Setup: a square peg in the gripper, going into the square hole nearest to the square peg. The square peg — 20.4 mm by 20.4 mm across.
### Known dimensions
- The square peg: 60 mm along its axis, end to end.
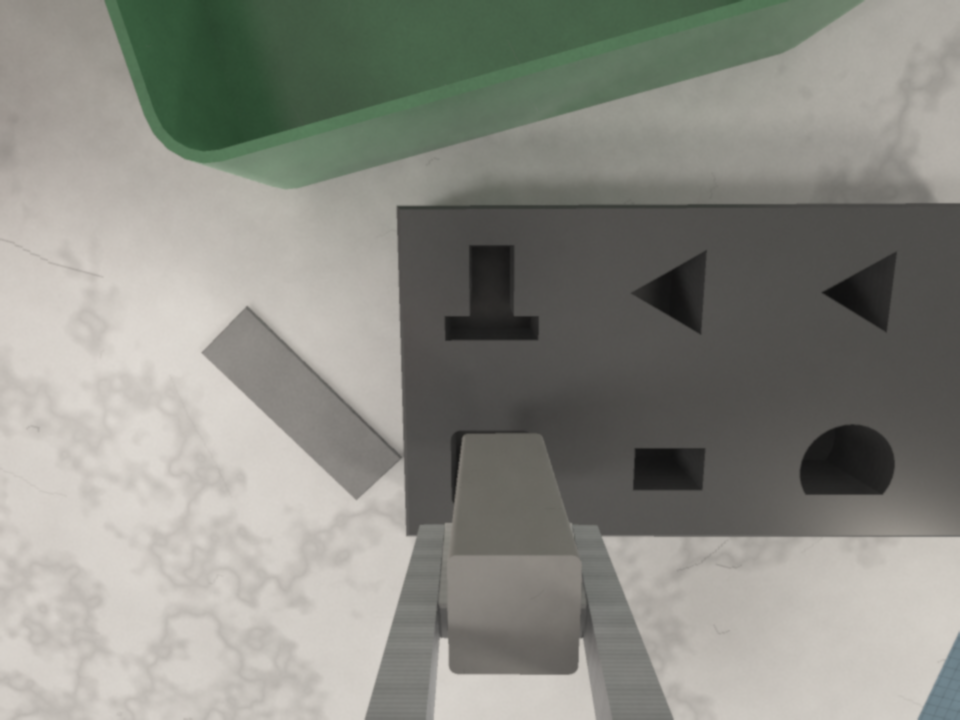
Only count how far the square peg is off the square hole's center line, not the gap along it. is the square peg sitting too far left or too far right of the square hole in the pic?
too far right
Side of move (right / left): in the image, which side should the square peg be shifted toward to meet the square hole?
Left
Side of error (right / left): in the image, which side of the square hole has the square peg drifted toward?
Right
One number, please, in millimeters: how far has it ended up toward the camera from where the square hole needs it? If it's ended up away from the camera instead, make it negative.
+5.5 mm
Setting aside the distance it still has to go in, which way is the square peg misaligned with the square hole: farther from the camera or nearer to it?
Nearer
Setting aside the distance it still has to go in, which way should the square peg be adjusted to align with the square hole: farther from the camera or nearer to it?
Farther
